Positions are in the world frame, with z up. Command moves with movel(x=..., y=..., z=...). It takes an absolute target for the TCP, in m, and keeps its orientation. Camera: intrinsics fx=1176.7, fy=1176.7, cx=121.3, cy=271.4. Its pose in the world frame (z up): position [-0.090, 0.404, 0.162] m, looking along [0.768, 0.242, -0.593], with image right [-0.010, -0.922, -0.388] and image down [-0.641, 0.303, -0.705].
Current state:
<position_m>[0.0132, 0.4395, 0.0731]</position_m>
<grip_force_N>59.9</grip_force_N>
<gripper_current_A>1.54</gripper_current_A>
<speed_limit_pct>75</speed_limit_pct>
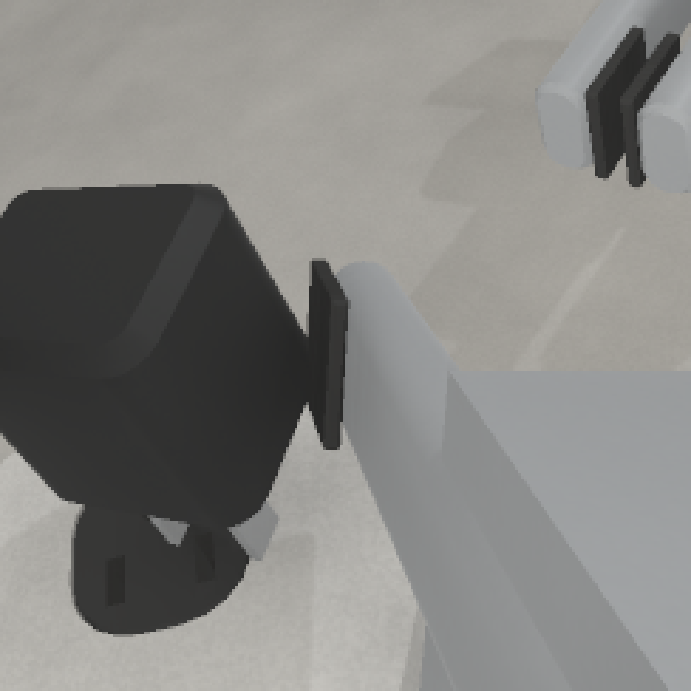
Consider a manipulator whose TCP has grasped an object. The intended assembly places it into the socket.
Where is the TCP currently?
[0.0132, 0.4395, 0.0731]
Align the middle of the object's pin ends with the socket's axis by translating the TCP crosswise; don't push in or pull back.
movel(x=0.0113, y=0.4516, z=0.0731)
